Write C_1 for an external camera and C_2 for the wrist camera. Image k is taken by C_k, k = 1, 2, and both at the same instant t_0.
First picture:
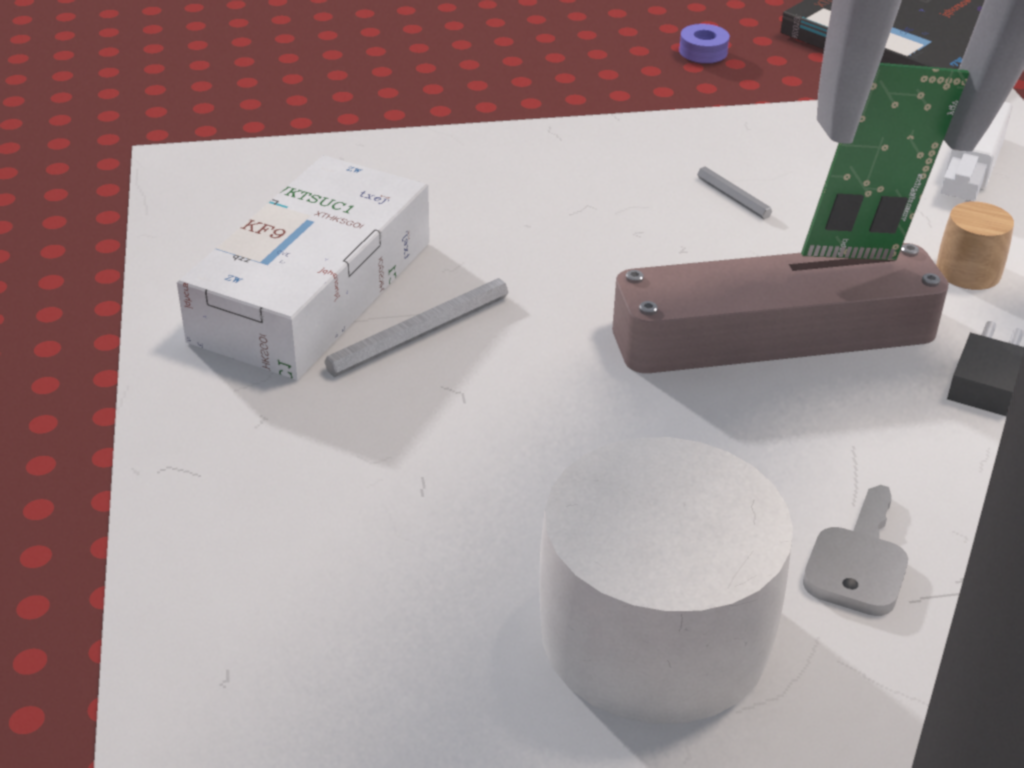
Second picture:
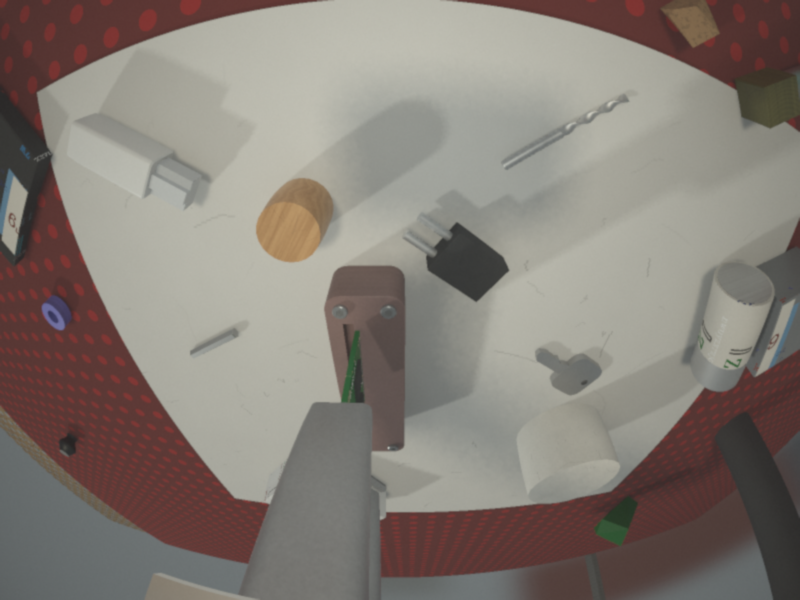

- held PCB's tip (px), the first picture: (848, 257)
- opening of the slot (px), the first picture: (842, 262)
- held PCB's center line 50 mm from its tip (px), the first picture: (904, 105)
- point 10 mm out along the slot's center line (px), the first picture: (847, 234)
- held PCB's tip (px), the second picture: (360, 366)
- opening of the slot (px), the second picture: (352, 358)
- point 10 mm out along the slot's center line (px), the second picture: (349, 378)
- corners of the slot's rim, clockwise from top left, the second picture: (342, 324), (353, 324), (361, 386), (351, 386)
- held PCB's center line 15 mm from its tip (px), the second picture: (356, 394)
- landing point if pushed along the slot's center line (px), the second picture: (361, 357)
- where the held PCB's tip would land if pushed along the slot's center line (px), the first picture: (846, 268)
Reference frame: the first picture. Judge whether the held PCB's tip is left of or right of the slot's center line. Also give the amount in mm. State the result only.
right, 1.5 mm
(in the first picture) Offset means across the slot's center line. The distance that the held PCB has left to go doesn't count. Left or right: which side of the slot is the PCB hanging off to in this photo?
right
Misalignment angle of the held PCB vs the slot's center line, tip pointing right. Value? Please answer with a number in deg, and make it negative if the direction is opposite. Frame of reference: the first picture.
-8
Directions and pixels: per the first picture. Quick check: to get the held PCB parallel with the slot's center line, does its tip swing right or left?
right
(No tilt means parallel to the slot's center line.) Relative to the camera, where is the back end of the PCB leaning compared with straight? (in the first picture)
Away from the camera
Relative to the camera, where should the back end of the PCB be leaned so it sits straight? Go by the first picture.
Toward the camera
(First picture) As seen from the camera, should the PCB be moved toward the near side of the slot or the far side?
far
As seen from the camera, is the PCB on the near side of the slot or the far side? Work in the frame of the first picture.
near
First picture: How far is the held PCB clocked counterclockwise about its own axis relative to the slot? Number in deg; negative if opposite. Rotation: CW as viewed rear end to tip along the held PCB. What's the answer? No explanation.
0
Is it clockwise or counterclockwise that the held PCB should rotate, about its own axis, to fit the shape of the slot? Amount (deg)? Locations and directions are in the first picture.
0 degrees
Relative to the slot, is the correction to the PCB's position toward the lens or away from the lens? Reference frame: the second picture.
Away from the lens
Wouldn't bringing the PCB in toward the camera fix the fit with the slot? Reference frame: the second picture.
No
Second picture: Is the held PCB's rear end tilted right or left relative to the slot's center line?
left
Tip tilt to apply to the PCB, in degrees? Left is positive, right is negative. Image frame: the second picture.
+2°
